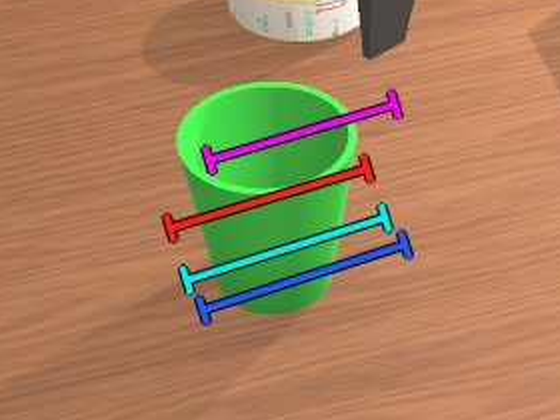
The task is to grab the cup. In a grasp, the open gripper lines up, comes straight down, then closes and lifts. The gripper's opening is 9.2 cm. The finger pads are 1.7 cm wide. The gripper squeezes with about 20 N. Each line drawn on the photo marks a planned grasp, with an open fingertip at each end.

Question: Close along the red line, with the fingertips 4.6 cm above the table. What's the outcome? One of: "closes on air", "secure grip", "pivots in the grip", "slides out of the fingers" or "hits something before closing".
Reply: secure grip
